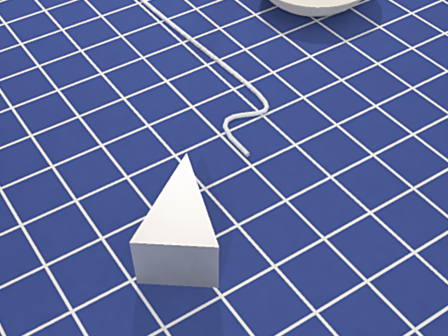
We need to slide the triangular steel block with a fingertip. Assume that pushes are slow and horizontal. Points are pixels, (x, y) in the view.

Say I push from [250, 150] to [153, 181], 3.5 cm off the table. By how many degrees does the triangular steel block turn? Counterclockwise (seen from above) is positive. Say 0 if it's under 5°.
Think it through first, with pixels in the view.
In the view, it goes mostly left.
The center of mass is at [180, 233]. Projected to the push's height, it's at [178, 216].
The push's line passes above the center of mass.
Pushing left, above the center of mass, turns it counterclockwise.
Answer: 35
